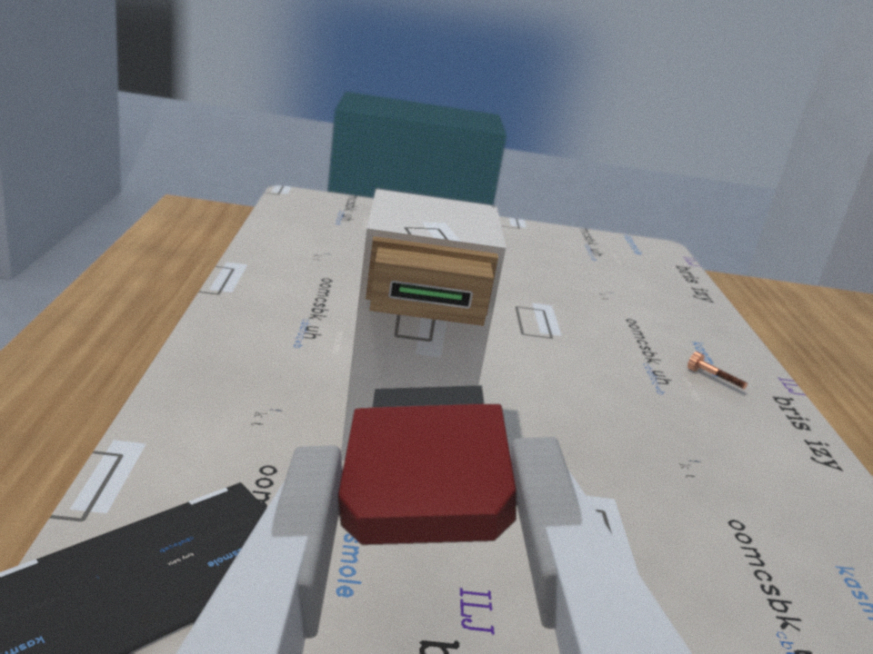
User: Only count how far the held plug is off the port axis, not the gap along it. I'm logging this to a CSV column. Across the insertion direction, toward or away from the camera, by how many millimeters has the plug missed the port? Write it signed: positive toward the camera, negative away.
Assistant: 6.1
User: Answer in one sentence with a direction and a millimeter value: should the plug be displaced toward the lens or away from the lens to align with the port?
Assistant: It should be displaced 6.1 mm away from the lens.
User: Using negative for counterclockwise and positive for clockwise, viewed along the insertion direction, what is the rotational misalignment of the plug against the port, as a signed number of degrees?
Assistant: -10.4°
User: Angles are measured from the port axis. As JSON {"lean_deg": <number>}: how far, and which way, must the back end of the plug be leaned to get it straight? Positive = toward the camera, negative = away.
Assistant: {"lean_deg": -3.8}
